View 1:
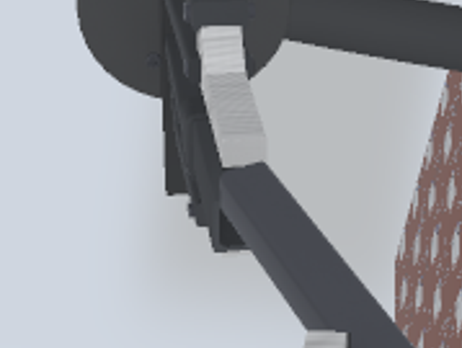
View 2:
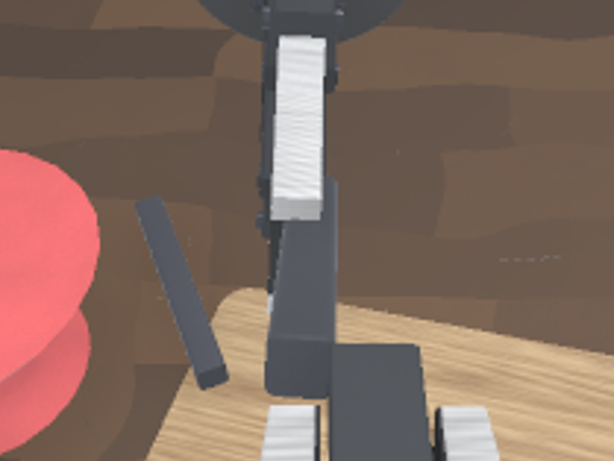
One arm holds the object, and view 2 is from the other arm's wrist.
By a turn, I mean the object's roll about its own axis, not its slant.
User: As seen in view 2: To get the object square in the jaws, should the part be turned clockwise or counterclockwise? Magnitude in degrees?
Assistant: Clockwise, 1°

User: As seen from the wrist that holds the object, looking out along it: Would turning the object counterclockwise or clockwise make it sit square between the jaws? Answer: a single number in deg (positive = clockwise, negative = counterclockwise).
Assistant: -1

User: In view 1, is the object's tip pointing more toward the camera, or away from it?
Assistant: Away

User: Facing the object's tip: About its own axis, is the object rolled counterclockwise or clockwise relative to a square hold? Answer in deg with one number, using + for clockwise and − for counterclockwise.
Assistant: -1
